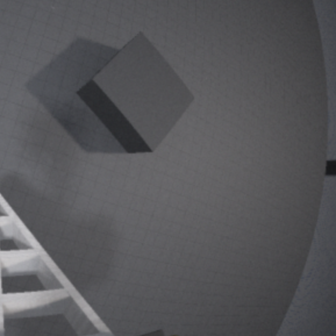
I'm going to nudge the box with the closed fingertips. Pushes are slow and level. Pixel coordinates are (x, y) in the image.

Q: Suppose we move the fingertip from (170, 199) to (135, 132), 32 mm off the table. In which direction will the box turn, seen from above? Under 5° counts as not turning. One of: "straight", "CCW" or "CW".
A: CW
